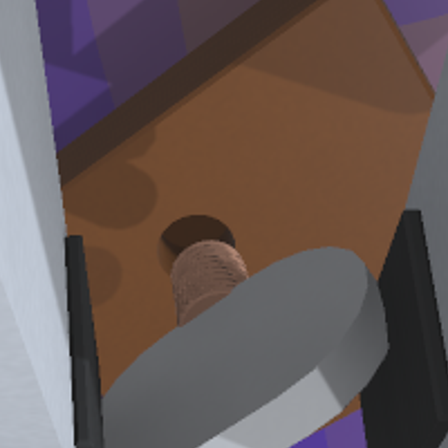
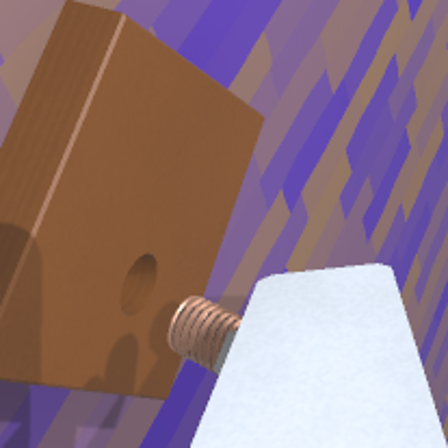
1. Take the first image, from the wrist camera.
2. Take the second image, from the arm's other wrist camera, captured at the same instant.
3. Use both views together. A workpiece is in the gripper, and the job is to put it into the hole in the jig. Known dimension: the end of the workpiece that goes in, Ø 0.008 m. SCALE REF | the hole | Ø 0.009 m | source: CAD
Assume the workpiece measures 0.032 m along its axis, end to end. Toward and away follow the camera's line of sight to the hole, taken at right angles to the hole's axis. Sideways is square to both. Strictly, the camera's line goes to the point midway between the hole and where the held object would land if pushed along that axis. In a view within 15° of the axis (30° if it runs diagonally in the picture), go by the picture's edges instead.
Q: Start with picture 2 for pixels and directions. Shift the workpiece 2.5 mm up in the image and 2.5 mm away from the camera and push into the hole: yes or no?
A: No. Tilt the workpiece's back end 4° up in the image and 5° away from the camera, pivoting on its tip. Then make that move, and guide it straight in.
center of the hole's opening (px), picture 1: x=196, y=250
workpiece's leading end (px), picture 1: x=208, y=274
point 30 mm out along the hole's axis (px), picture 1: x=210, y=417
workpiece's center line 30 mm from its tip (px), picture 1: x=242, y=433
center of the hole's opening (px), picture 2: x=139, y=284
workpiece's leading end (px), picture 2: x=185, y=322
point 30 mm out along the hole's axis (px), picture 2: x=318, y=352
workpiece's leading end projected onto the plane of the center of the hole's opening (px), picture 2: x=124, y=298
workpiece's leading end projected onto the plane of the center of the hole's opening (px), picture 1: x=203, y=223
